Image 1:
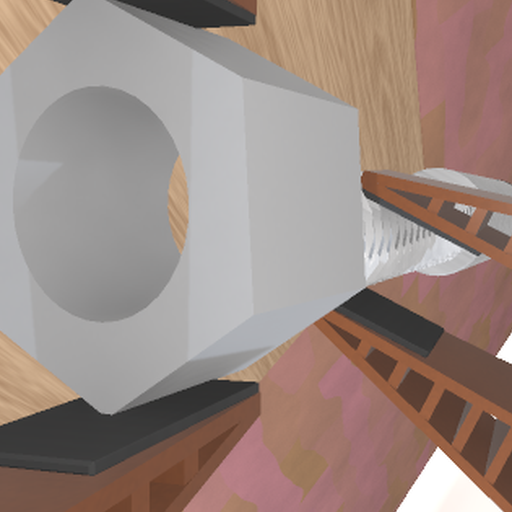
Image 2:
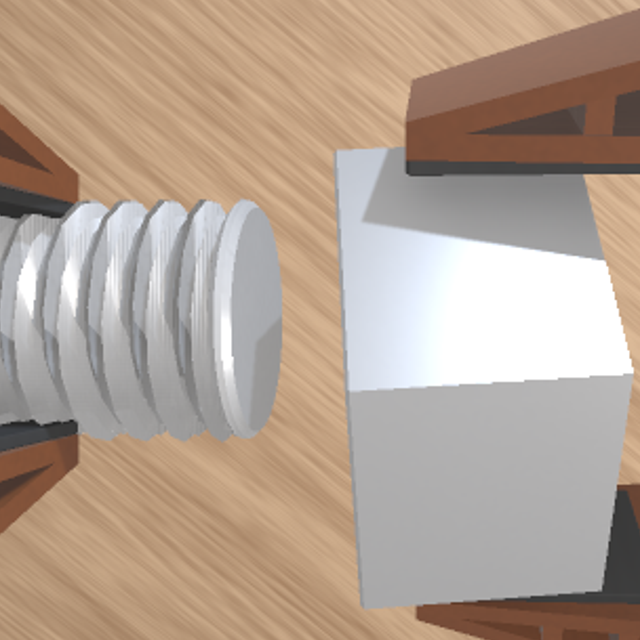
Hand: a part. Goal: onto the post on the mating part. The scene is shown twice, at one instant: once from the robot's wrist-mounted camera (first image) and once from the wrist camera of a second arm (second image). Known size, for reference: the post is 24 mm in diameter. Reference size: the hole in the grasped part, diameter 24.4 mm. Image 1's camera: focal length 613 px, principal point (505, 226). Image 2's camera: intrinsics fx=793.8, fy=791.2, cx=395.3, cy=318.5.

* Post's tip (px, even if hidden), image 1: (261, 236)
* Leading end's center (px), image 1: (238, 204)
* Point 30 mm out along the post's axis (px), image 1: (90, 250)
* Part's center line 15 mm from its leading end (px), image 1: (141, 204)
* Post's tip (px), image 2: (260, 319)
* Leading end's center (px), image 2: (348, 371)
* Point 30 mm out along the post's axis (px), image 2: (571, 319)
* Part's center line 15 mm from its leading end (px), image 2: (500, 362)
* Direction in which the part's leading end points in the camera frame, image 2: [-1.00, 0.06, -0.05]
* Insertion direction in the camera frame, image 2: [-1.00, 0.00, 0.06]
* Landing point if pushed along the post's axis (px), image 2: (260, 371)
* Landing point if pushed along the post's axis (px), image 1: (273, 205)

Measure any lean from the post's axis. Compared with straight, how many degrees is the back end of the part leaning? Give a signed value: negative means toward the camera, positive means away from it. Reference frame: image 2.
+6°

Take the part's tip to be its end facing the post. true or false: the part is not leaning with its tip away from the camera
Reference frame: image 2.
true

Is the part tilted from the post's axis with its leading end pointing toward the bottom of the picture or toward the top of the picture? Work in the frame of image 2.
Down
